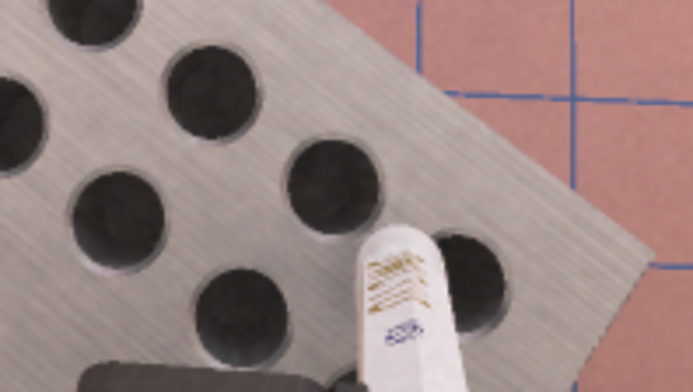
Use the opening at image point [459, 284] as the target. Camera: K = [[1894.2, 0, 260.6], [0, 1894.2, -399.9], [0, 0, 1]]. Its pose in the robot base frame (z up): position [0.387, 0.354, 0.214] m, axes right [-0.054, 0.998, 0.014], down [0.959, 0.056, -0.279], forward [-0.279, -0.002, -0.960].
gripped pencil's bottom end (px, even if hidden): (399, 268)
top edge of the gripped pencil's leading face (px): (398, 235)
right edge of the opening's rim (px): (506, 284)
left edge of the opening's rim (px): (412, 284)
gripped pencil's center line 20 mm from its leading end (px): (405, 331)

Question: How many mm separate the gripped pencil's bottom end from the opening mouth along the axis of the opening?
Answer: Hard to tell when looking along the axis: probably 0 to 14 mm. A look from the side would help.
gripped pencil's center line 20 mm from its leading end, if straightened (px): (423, 285)

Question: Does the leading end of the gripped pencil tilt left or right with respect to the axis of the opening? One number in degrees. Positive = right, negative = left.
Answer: 4

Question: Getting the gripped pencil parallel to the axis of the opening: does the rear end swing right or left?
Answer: right

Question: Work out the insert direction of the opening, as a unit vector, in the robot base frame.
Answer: [0.00, 0.00, -1.00]

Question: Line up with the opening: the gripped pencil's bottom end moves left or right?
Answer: right

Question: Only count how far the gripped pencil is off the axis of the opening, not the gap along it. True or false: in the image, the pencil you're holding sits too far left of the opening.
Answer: True

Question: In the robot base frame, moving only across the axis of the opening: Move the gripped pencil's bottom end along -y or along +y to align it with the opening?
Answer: +y

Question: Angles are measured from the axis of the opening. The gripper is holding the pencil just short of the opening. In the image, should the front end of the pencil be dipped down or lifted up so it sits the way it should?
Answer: down

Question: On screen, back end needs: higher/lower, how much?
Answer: Higher, 9°

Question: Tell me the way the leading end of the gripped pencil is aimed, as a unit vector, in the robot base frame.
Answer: [-0.16, 0.06, -0.99]
